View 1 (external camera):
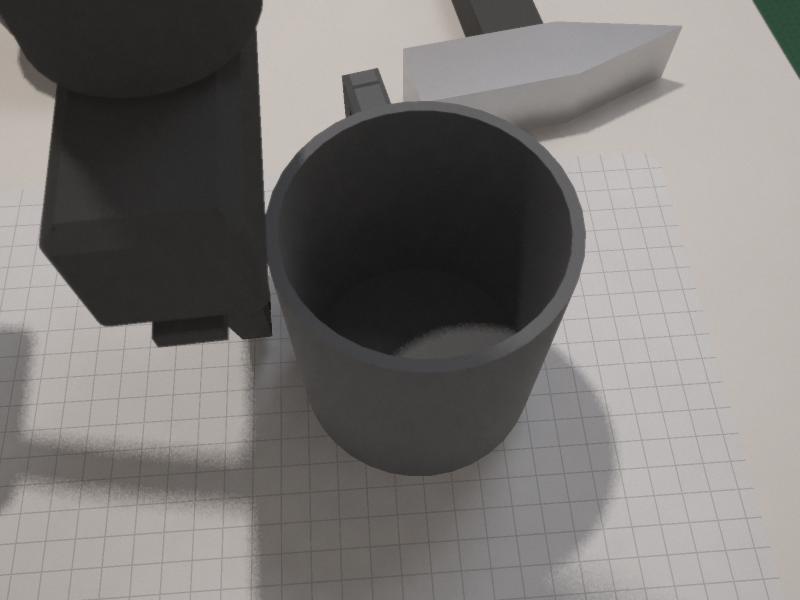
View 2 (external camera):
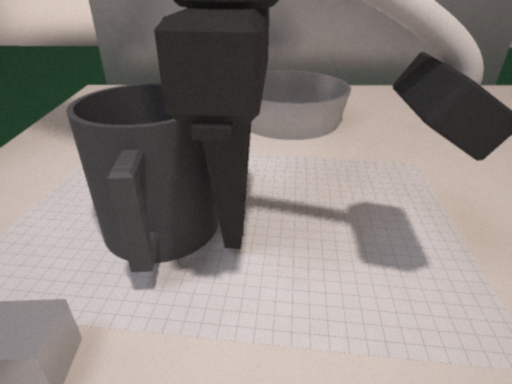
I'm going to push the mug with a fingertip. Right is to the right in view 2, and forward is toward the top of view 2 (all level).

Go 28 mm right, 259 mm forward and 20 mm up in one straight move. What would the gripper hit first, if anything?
The pan
